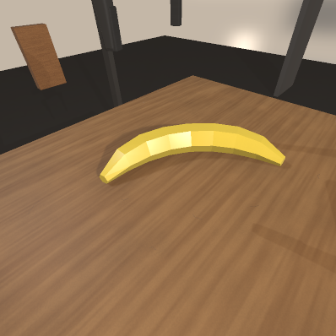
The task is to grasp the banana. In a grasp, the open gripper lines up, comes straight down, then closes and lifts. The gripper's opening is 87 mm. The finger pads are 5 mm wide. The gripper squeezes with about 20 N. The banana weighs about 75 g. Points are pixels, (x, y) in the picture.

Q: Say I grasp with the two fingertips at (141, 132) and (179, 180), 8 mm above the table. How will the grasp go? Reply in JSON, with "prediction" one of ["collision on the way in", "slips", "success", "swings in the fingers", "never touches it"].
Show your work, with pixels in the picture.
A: Way in: clear.
The fingers overlap it by 17 mm from their tips.
Width at the pads: 27 mm
Once gripped, the pads press on it head-on.
Weight: about 75 g
Center of mass: (190, 144), 37 mm horizontally from the middle of where it's gripped
The pads can hold that.
Answer: {"prediction": "success"}
